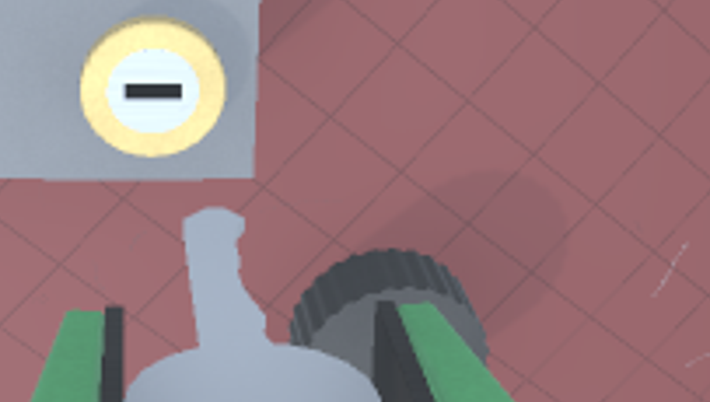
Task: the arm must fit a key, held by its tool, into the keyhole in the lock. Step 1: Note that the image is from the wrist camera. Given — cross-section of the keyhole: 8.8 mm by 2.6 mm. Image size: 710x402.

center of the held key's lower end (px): (214, 215)
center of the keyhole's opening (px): (153, 91)
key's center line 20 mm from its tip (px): (228, 291)
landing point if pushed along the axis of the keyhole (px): (191, 91)
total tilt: 0 degrees
